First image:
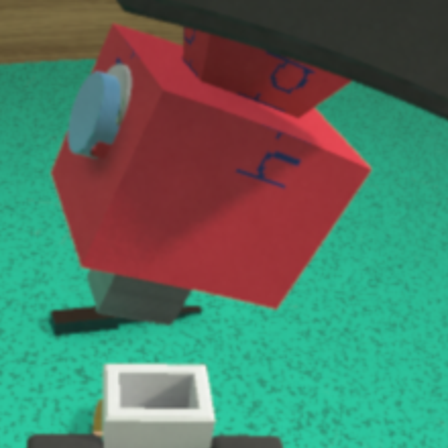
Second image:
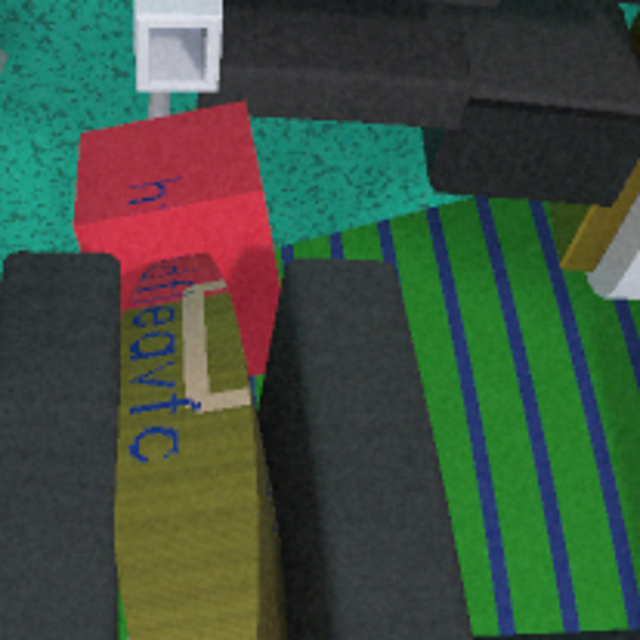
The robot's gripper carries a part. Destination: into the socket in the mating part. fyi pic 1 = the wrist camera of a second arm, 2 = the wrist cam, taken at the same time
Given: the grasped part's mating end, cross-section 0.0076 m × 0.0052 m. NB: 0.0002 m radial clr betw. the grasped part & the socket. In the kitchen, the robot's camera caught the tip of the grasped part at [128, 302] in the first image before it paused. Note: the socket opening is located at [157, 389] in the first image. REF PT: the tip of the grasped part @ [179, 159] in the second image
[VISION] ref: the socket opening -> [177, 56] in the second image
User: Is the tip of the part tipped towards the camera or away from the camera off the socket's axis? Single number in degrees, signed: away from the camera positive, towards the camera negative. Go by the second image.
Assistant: +20.5
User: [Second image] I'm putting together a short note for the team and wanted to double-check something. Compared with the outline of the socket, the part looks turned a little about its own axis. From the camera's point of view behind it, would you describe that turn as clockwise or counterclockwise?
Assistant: Counterclockwise
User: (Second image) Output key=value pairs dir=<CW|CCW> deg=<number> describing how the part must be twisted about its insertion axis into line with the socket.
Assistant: dir=CW deg=12.1
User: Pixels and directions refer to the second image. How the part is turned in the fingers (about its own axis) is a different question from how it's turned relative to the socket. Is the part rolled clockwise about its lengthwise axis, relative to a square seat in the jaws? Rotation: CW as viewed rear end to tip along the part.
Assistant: no
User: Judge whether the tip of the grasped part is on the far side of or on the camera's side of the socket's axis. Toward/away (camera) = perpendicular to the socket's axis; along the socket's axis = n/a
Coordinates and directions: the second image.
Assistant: far side
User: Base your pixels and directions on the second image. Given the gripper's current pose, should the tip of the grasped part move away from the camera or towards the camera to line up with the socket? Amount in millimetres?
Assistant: towards, 3.4 mm
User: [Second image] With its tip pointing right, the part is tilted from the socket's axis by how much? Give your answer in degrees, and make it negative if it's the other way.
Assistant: -1.5
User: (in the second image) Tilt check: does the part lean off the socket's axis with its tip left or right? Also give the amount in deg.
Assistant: left, 1.5°
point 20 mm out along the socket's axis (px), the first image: [171, 218]
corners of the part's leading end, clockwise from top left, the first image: [85, 279], [156, 292], [170, 327], [96, 314]
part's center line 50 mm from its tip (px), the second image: [206, 564]
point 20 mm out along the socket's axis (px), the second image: [182, 212]
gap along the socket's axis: 10.9 mm
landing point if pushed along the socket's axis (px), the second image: [177, 79]
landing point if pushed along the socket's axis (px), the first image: [124, 388]
